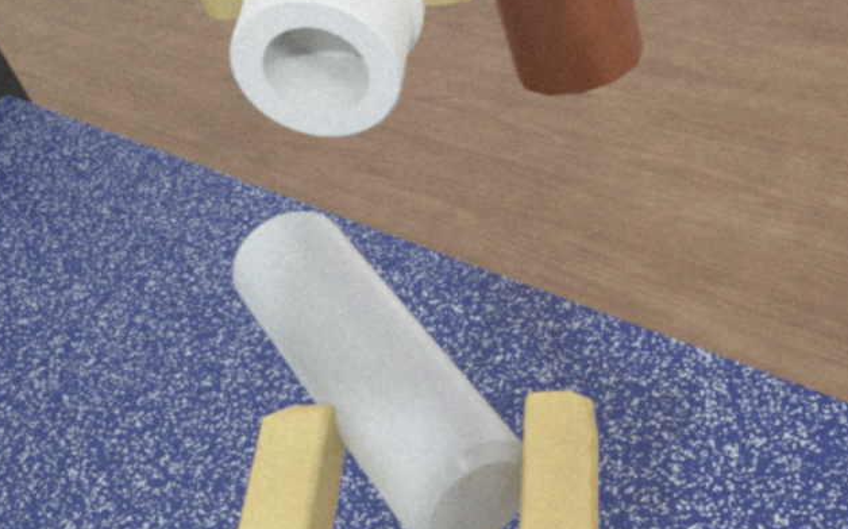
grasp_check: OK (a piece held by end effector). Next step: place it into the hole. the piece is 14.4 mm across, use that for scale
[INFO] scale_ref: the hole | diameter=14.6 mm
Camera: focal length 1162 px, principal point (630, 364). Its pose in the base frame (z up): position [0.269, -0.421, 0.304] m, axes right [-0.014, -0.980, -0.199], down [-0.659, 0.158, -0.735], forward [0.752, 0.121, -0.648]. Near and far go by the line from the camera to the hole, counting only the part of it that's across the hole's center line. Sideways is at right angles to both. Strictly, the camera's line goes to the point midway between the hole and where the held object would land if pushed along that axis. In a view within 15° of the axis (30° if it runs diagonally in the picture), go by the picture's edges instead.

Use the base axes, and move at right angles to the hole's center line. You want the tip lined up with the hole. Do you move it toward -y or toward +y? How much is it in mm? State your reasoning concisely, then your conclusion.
Move to the right ≈ -1.7 mm, along [0.07, -0.84, -0.55]
Move further from the camera ≈ -3.1 mm, along [0.15, 0.55, -0.82]
y: -1.7 × -0.84 + -3.1 × 0.55 = -0.3 mm
So: -y, 0.3 mm
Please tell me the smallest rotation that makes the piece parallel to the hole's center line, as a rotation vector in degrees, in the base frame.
[5, 2, -34]
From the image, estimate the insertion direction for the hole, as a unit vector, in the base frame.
[0.99, -0.03, 0.16]
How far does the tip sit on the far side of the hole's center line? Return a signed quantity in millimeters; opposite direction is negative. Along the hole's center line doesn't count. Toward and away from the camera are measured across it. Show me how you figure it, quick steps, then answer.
Tip at (285, 256), hole at (316, 72)
Gap along the axis ≈ 32.5 mm
Pushed straight in, it lands at (324, 93)
Its miss has a component of 17.7 px further from the camera
Scale that way ≈ 5.64 px/mm
Offset = 17.7 / 5.64 = 3.1 mm
So: 3.1
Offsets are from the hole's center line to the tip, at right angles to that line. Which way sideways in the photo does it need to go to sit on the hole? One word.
left
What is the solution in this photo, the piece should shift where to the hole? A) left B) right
A
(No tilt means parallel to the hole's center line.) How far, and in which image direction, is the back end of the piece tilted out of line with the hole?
29° to the right
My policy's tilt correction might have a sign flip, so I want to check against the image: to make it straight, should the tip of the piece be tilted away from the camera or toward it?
The tip should be tilted toward the camera.
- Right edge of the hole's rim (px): (368, 87)
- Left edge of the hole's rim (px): (262, 56)
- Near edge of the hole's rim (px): (326, 30)
